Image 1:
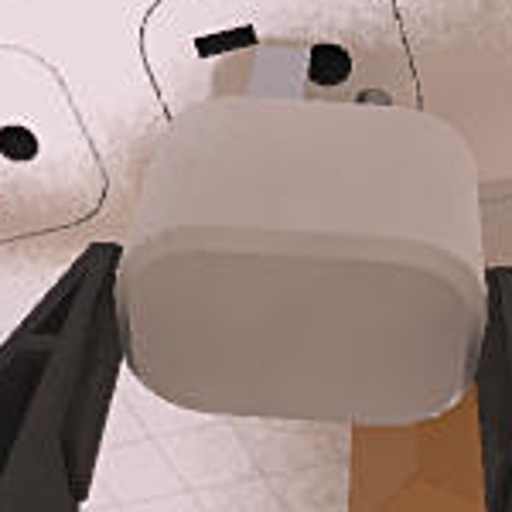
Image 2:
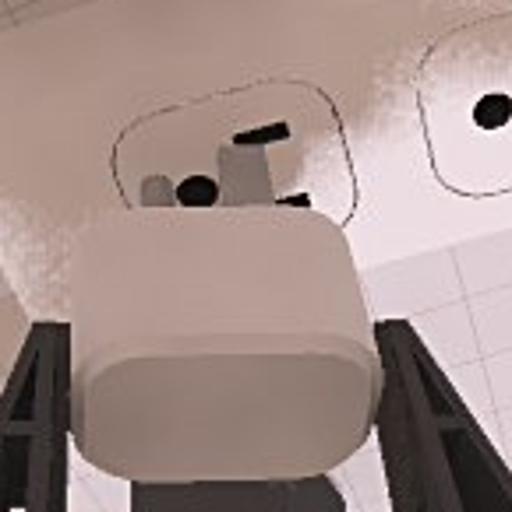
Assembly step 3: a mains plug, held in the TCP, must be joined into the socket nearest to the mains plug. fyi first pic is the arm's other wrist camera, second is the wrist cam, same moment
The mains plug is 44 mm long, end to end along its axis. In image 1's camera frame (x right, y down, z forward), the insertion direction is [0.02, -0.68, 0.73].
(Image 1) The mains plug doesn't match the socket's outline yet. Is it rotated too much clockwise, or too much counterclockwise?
It's rotated too much clockwise.
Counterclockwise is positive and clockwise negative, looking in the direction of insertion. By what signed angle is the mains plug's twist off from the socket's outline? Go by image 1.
-19.0°
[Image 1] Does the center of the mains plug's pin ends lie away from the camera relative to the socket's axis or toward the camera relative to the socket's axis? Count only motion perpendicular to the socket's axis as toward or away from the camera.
away
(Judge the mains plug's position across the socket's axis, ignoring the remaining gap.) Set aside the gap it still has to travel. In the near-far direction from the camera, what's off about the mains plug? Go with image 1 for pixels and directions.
It's too far from the camera.
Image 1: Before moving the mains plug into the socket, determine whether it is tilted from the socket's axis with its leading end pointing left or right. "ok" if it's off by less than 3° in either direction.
ok
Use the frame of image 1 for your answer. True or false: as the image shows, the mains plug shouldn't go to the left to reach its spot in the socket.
False
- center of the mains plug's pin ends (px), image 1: (325, 99)
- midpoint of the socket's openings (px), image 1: (281, 75)
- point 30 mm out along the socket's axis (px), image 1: (254, 219)
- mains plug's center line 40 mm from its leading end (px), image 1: (300, 317)
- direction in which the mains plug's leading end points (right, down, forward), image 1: [0.02, -0.68, 0.73]
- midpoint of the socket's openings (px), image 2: (237, 181)
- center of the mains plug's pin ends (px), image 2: (199, 186)
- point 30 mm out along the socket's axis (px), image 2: (261, 326)
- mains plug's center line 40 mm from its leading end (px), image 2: (224, 397)
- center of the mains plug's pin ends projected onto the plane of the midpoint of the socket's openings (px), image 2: (197, 174)
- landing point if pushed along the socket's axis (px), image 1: (326, 87)
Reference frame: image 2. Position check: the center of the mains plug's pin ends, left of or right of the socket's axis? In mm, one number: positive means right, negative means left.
-5.4
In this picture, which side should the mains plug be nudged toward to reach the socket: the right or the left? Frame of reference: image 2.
It should be nudged toward the right.
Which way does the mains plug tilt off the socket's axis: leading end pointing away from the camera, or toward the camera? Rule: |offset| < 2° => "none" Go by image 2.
none
